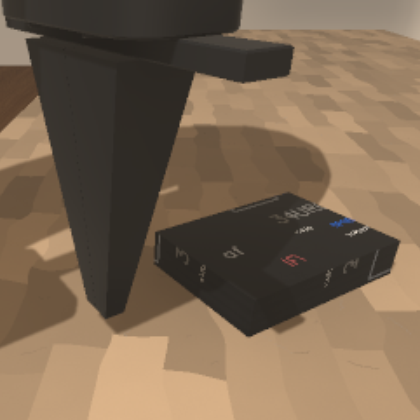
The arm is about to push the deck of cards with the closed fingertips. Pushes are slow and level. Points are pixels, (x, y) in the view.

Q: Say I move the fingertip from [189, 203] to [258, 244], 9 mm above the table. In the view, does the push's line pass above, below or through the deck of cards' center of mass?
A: Through it

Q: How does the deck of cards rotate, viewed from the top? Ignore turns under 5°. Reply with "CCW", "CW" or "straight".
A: straight
